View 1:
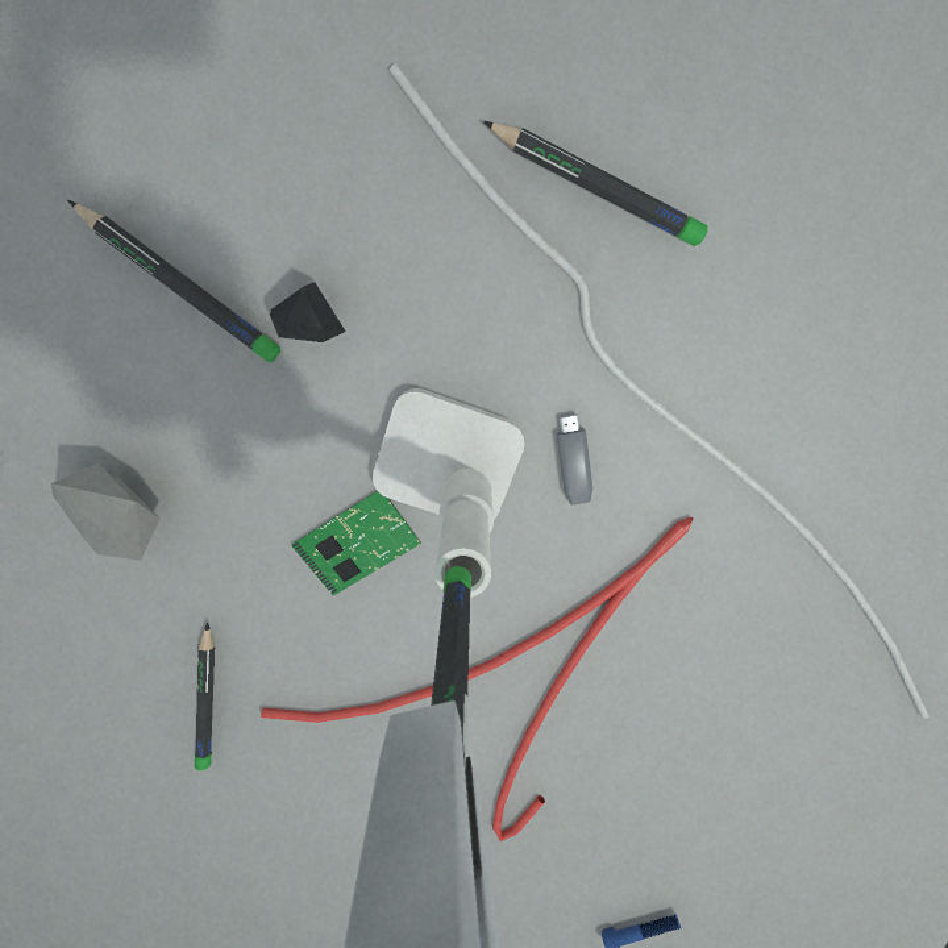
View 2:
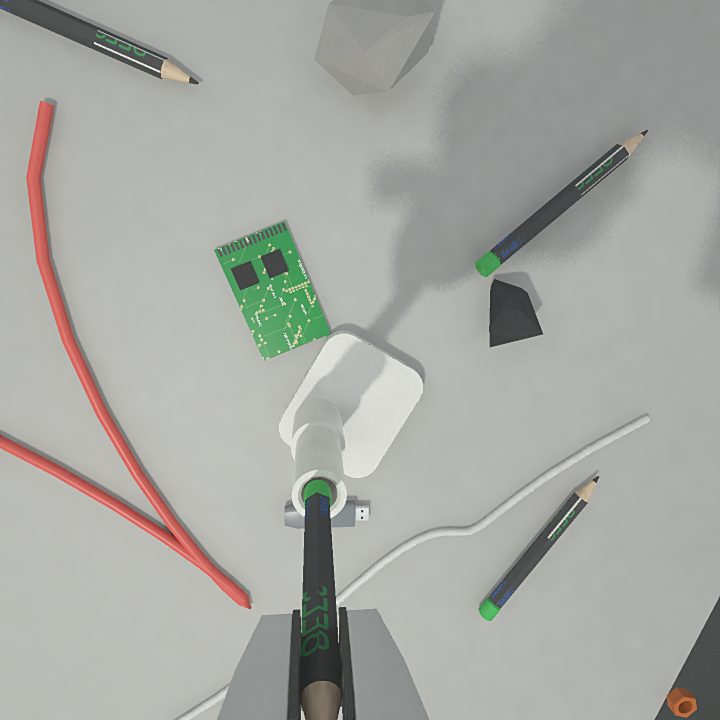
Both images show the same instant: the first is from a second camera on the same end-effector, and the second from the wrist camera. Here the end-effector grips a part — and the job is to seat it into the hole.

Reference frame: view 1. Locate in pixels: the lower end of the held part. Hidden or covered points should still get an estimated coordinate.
[458, 576]
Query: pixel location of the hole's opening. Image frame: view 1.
[463, 573]
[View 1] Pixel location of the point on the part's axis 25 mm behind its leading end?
[454, 622]
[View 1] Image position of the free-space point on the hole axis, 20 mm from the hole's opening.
[461, 609]
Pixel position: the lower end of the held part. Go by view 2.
[317, 490]
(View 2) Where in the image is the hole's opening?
[319, 495]
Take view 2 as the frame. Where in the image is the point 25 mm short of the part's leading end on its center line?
[318, 531]
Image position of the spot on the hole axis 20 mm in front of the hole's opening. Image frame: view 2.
[320, 527]
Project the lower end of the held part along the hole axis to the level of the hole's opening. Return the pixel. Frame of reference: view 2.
[317, 490]
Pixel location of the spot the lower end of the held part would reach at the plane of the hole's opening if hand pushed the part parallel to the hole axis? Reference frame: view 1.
[458, 576]
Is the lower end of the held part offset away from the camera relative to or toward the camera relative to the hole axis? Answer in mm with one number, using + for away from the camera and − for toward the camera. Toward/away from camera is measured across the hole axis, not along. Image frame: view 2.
-2
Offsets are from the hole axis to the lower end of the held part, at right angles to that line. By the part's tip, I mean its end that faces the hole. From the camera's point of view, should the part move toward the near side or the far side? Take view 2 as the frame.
Toward the far side.
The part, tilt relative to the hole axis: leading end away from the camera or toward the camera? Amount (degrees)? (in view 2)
0°
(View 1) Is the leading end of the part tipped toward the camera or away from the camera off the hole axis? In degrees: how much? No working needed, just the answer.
0°
